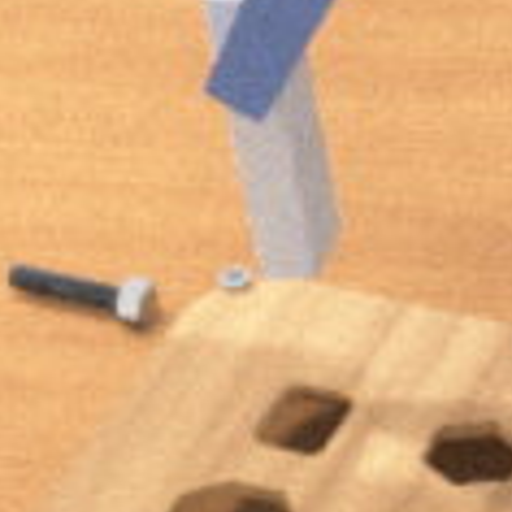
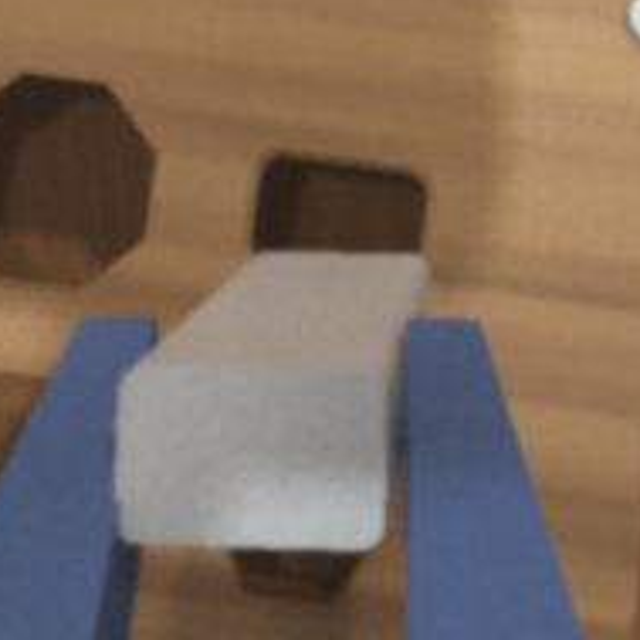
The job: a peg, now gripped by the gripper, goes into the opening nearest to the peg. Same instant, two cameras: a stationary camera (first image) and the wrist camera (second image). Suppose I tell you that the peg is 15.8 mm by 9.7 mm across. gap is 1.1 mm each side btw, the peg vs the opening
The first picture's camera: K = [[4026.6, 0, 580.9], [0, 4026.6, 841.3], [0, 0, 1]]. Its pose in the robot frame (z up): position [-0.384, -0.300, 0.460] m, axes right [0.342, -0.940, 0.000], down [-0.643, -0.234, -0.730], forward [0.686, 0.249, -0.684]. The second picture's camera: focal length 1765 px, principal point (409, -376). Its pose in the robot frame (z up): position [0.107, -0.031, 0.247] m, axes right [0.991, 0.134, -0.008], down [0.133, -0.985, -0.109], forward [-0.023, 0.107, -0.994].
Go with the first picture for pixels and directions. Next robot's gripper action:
Swing the peg's tail end 7° to the right, pivoting on its tip. Turn it 7° clockwise, as seen from its tail end. Move the peg 1.4 mm nearer to the camera. Then push it straight in.
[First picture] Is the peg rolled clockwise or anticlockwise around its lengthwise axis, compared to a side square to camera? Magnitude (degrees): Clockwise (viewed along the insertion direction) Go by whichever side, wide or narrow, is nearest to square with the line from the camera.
Clockwise, 22°
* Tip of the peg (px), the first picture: (301, 249)
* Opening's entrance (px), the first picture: (306, 415)
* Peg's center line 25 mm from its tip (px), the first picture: (275, 120)
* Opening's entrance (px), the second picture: (338, 224)
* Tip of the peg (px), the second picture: (338, 311)
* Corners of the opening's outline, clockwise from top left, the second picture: (261, 154), (430, 178), (415, 294), (245, 270)
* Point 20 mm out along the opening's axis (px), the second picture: (328, 272)
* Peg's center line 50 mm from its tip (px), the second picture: (256, 446)
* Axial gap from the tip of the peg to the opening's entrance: 32.1 mm
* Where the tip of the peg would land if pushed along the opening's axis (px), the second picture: (353, 227)
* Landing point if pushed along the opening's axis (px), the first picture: (310, 410)
